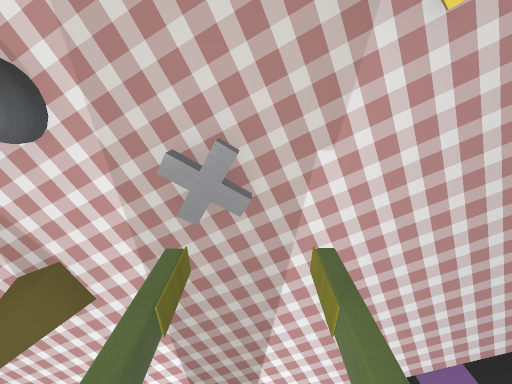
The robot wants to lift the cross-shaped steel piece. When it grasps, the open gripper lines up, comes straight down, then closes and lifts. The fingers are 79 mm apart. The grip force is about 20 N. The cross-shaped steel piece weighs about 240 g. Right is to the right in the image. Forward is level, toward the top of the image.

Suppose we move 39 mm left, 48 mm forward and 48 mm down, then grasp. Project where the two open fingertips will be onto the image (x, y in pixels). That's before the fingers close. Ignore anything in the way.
(149, 166) and (251, 166)

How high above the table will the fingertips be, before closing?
6 mm

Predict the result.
It's held firmly, and lifts cleanly.

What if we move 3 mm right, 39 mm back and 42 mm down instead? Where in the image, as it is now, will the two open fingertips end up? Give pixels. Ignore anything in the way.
(212, 260) and (298, 260)

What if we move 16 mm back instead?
(192, 278) and (308, 277)

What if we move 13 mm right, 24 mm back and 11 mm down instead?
(214, 274) and (321, 274)

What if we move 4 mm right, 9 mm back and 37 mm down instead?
(208, 236) and (303, 235)
